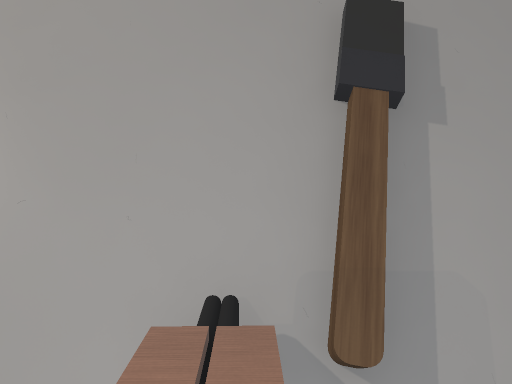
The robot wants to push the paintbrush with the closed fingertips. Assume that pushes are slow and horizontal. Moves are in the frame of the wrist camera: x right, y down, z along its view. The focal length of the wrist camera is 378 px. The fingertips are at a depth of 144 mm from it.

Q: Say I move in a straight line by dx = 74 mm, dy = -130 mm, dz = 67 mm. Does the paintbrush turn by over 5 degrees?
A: Yes.

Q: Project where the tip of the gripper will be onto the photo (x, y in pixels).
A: [364, 48]

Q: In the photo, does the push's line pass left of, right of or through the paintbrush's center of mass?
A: Left of it
